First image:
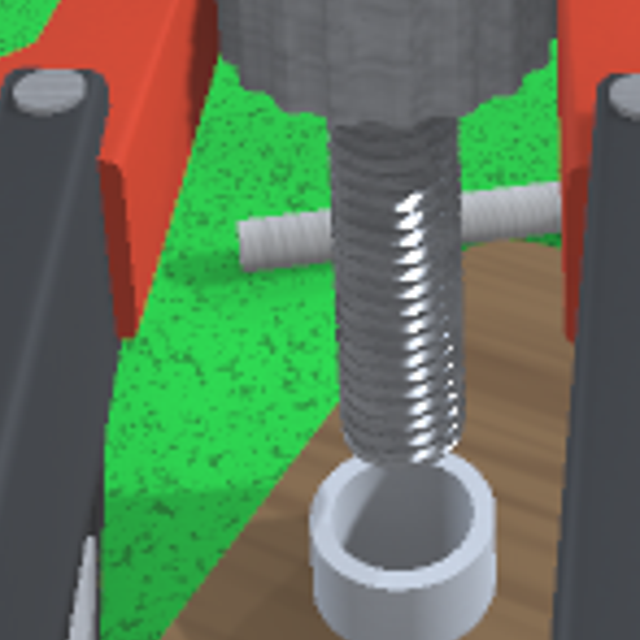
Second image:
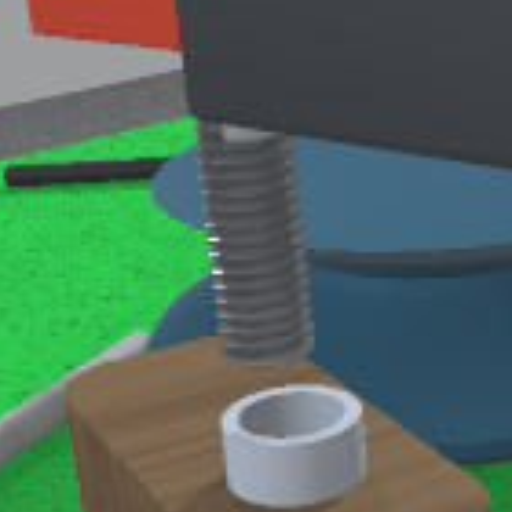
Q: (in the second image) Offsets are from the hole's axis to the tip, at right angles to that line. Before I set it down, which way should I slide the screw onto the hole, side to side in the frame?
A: Right

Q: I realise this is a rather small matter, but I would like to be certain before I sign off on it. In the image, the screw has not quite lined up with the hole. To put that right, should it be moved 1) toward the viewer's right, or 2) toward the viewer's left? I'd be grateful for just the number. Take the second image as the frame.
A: 1

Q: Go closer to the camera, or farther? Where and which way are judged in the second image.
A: Closer.

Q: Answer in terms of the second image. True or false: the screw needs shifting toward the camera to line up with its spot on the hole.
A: True

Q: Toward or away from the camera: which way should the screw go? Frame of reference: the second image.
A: Toward the camera
